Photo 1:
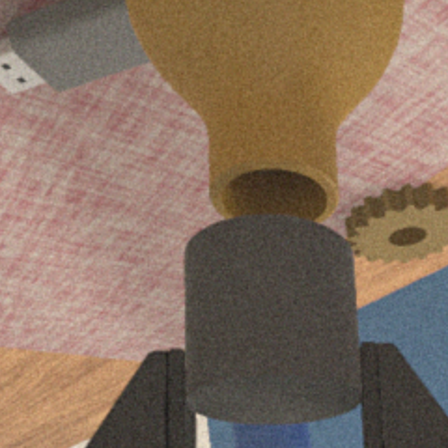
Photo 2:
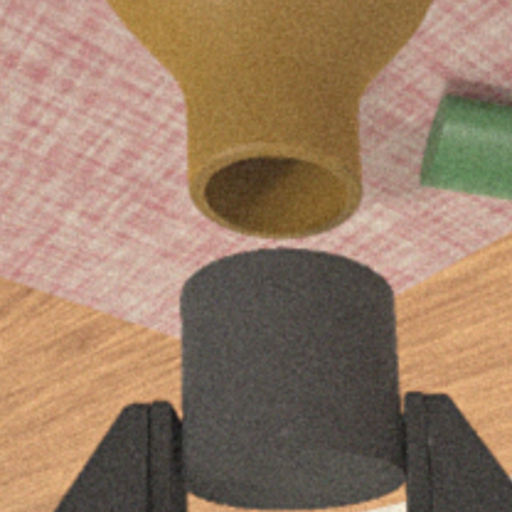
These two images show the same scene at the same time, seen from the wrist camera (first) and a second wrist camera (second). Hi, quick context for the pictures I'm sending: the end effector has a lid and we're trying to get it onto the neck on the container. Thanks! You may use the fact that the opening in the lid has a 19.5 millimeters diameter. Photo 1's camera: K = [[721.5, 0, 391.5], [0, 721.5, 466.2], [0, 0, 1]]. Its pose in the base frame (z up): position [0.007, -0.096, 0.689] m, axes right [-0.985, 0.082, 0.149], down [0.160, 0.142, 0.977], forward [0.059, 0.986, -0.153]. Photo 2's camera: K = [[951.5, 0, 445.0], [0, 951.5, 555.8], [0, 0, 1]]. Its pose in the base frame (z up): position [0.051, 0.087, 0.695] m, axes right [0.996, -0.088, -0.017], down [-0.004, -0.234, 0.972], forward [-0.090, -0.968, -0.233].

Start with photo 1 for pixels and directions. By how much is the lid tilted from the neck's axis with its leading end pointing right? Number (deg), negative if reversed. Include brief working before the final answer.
Leading end at [270, 257]
20 mm back along its center line: [275, 398]
If it were straight, that would be at [275, 397]
The difference has a component of 0.4 px right
At about 7.73 px/mm, that's 0.4 / 7.73 = 0.1 mm
Its rear end leans asin(0.1 / 20) = 0° that way
Answer: 0

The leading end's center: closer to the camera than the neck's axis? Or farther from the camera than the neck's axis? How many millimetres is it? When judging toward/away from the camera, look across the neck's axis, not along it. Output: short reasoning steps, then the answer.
Photo 1: leading end at [270, 257], neck at [275, 201]
Photo 2: leading end at [289, 300], neck at [276, 197]
Let g be the gap along the axis, d the offset away from photo 1's camera, and s the offset to the right in photo 1
s ≈ -0.9 mm
In photo 1 it looks 7.3 mm out along the axis: 0.84 g + 0.54 d = 7.3
In photo 2 it looks 10.4 mm out along the axis: 0.86 g - 0.51 d = 10.4
Solving: g = 10.5 mm, d = -2.8 mm
Answer: Closer, 2.8 mm

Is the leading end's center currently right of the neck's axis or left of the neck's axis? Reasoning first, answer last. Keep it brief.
Leading end at [270, 257], neck at [275, 201]
Gap along the axis ≈ 10.5 mm
Pushed straight on, it lands at [268, 189]
Its miss has a component of 6.4 px left
Scale that way ≈ 7.15 px/mm
Offset = 6.4 / 7.15 = 0.9 mm
Answer: Left
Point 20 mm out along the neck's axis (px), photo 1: [279, 331]
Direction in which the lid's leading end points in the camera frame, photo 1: [-0.07, -0.98, 0.19]
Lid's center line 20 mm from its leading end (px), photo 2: [296, 478]
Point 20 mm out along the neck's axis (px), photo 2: [283, 374]
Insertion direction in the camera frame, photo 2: [-0.07, -0.98, 0.18]
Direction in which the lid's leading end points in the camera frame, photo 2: [-0.07, -0.98, 0.19]
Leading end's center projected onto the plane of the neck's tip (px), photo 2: [285, 211]
